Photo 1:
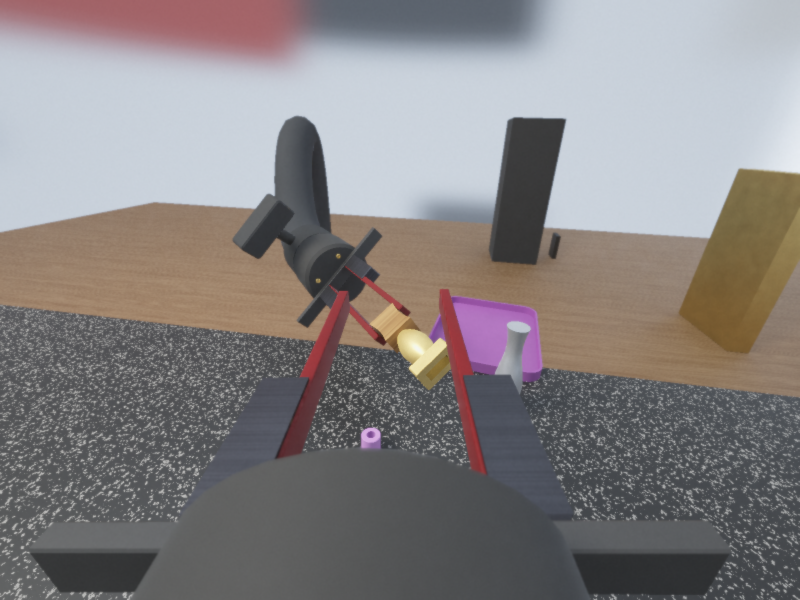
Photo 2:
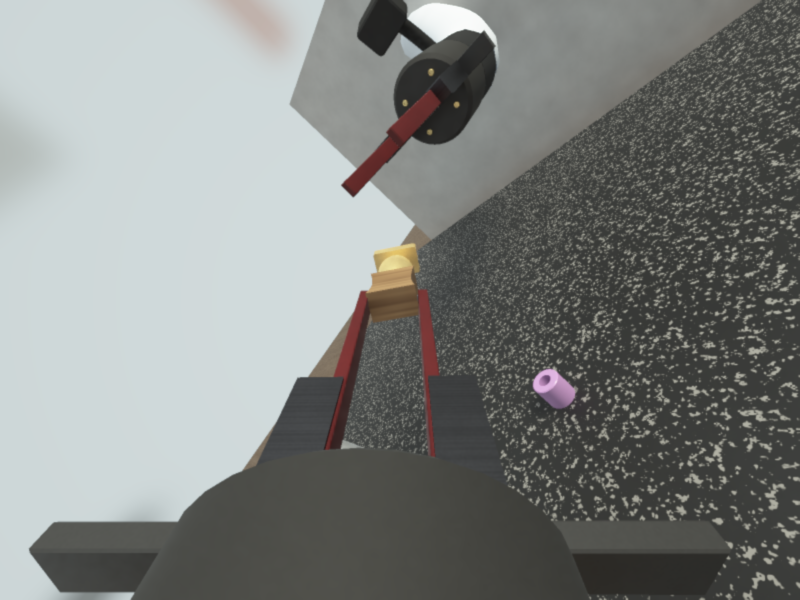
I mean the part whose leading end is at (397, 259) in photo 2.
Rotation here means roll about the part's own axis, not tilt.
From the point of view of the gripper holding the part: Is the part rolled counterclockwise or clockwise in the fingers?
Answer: Counterclockwise

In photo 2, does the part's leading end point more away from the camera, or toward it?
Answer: Away

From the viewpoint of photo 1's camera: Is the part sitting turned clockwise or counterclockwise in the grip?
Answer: Clockwise
